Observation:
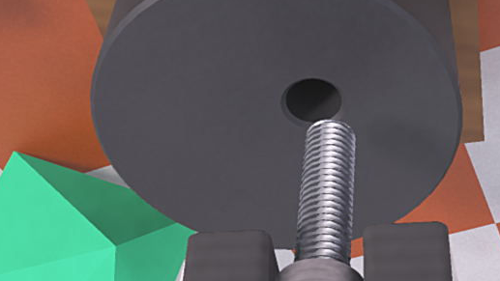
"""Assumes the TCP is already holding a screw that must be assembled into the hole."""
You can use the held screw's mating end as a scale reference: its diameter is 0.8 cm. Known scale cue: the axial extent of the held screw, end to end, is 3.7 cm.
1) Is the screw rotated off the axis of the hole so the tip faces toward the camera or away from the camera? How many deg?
Away, 0.2°
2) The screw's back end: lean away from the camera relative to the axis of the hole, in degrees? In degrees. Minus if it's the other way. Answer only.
-0.2
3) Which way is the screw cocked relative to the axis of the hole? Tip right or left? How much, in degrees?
Right, 1.7°
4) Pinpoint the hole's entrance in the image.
(313, 104)
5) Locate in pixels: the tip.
(330, 136)
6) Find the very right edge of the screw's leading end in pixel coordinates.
(355, 138)
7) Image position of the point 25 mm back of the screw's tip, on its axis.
(322, 258)
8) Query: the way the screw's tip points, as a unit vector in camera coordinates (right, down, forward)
[0.04, -0.75, 0.66]
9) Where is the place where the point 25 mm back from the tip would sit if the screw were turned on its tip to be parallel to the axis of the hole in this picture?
(327, 259)
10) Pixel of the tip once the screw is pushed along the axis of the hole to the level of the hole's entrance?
(331, 104)
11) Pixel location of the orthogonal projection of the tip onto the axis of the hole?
(312, 136)
